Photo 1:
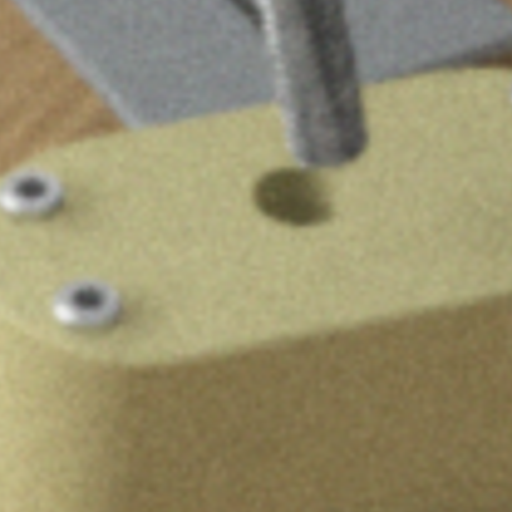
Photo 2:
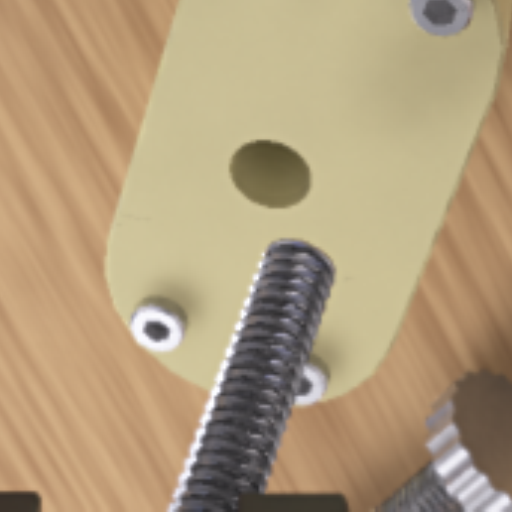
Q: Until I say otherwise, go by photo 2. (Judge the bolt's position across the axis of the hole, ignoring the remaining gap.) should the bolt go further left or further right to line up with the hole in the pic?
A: further left

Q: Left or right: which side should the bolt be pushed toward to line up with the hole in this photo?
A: left

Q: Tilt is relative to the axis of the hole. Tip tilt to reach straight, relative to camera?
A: 12° away from the camera.

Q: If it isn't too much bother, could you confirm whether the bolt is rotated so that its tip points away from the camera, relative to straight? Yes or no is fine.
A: No

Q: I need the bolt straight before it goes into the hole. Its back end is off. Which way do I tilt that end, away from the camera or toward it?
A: Toward the camera.

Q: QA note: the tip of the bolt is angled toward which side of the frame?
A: Right

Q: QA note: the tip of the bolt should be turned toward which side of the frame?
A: Left

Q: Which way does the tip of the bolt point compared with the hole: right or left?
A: Right
